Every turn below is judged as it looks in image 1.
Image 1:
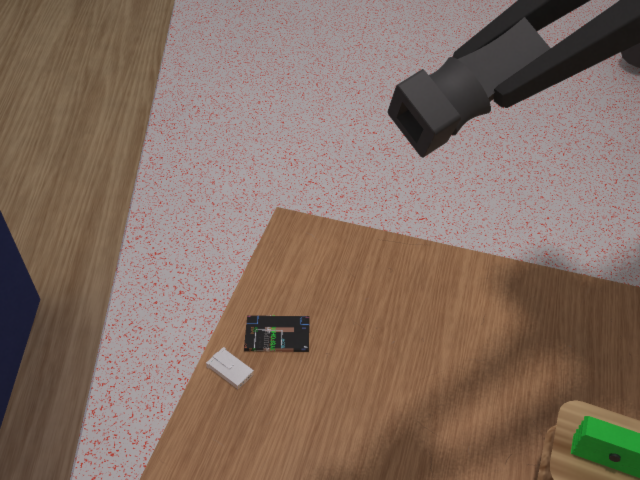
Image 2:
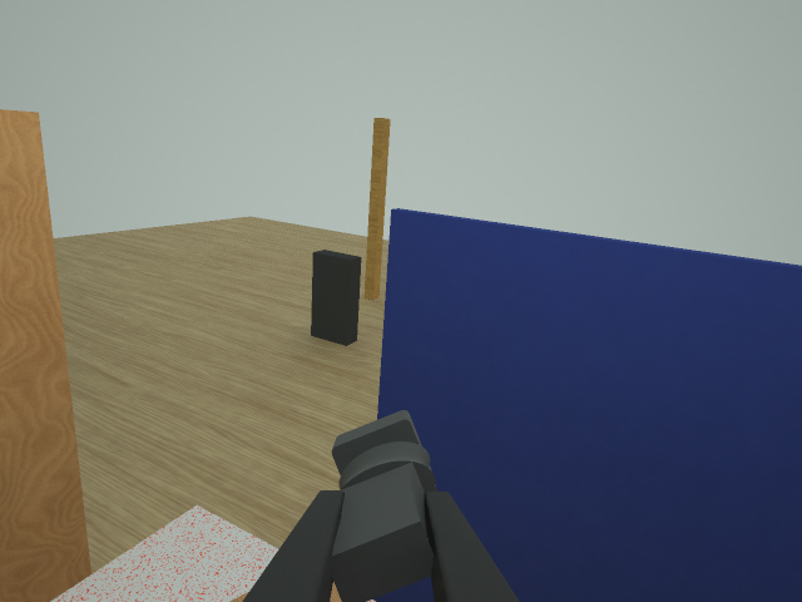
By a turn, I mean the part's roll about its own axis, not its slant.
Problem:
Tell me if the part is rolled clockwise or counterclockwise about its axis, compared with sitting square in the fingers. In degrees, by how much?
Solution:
Clockwise, 23°
